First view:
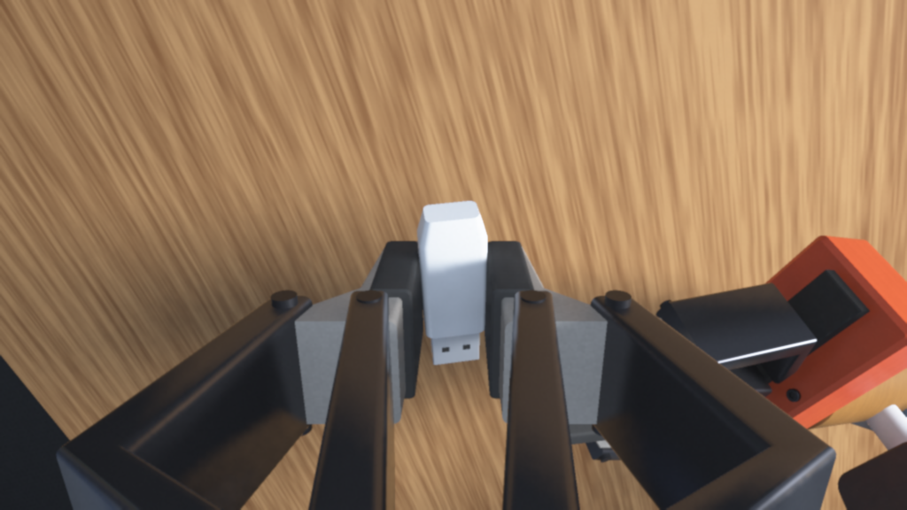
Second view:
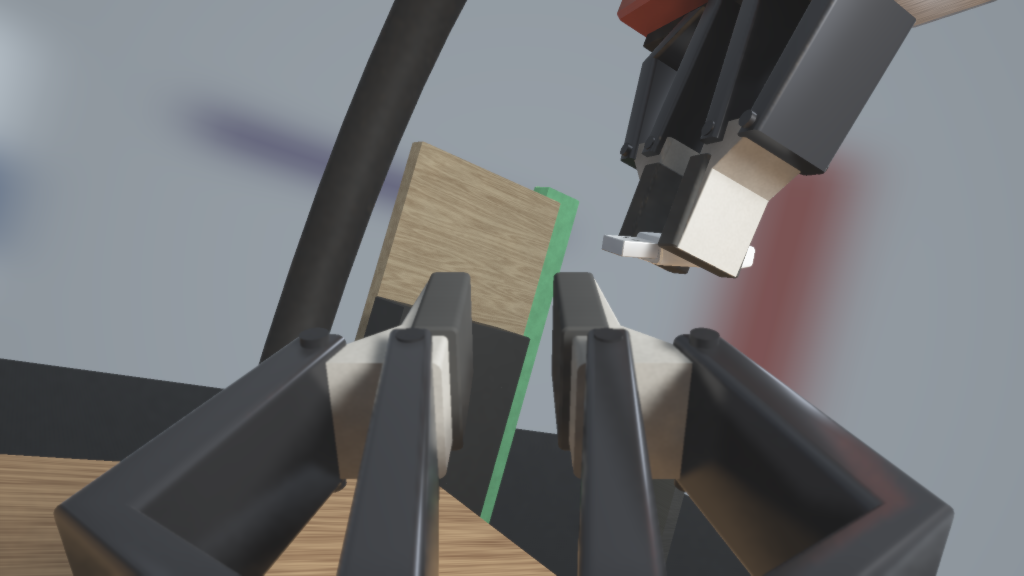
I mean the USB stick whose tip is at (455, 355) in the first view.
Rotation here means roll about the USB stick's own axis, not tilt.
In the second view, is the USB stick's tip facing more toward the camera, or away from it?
Toward

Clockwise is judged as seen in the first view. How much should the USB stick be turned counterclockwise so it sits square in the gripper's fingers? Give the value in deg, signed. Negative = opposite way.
-8.8

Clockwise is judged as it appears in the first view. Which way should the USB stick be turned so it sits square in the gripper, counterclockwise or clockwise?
Clockwise

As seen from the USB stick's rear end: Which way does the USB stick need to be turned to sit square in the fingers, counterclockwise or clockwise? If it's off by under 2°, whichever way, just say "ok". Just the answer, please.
Clockwise
